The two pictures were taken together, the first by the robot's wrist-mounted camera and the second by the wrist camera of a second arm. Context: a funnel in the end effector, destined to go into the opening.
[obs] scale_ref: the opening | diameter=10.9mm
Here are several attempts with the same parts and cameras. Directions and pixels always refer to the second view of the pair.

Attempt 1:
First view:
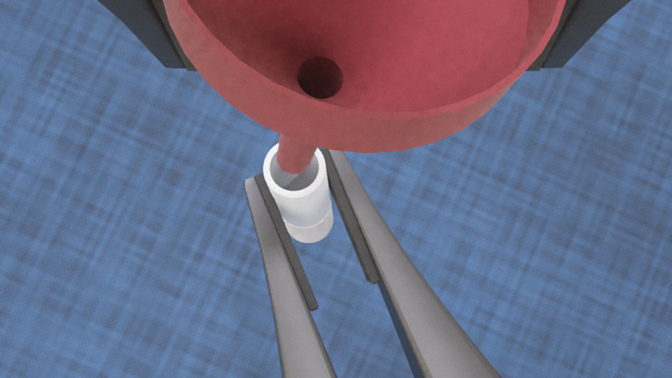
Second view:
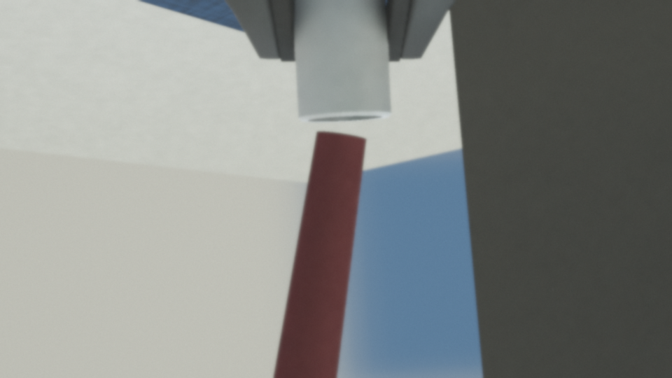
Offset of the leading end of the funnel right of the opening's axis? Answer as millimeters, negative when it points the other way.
-0.6
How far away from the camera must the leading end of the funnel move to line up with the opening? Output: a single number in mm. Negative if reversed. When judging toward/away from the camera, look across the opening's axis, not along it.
-1.3

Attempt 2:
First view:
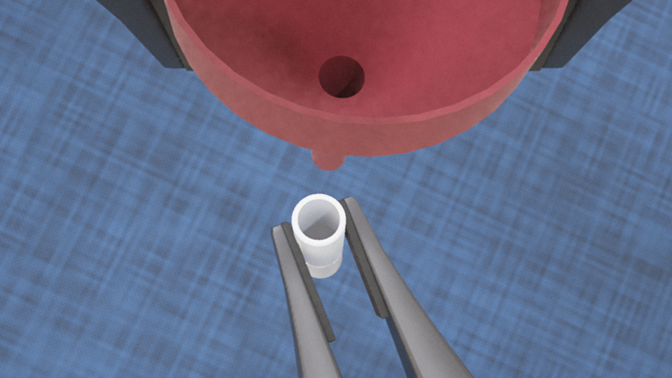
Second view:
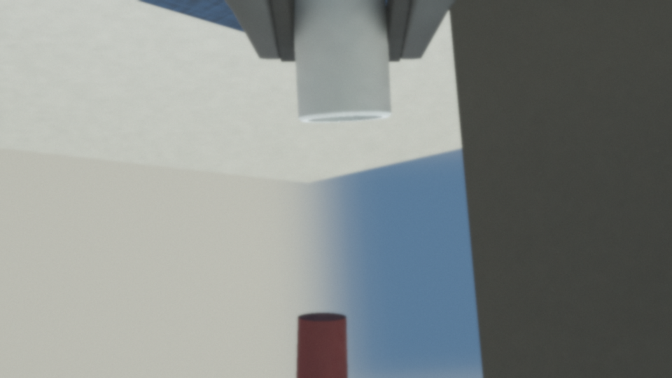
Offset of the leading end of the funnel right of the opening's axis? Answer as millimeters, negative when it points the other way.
-4.9
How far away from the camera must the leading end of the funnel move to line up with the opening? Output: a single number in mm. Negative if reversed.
-5.4
